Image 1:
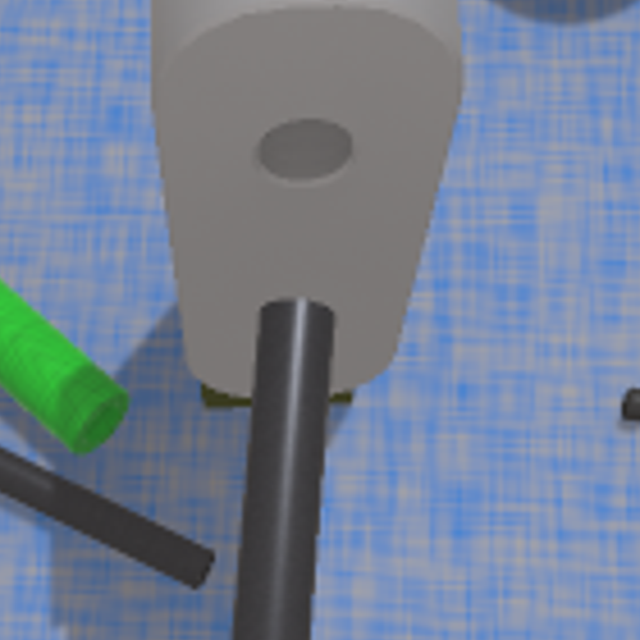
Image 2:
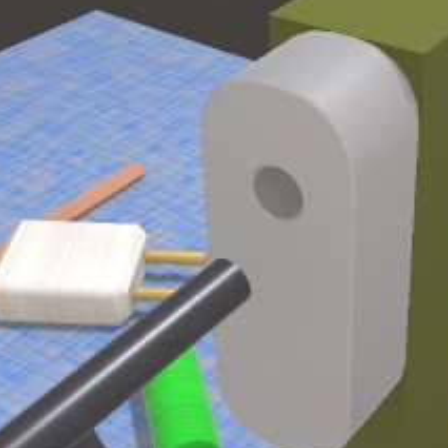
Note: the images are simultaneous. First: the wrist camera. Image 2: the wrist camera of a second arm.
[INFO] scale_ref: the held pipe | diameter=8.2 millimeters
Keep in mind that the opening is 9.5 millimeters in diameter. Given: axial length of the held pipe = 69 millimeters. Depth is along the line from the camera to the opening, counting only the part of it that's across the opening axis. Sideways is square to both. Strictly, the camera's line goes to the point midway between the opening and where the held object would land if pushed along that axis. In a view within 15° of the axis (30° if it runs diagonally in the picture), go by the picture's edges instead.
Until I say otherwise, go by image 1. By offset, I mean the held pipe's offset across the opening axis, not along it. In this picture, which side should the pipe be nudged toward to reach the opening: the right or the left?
It should be nudged toward the right.

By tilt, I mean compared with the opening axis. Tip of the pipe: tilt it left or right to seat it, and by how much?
Left by 7°

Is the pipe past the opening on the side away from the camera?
Yes

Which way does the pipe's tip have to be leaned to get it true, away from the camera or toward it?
Away

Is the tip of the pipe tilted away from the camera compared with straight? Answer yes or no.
no
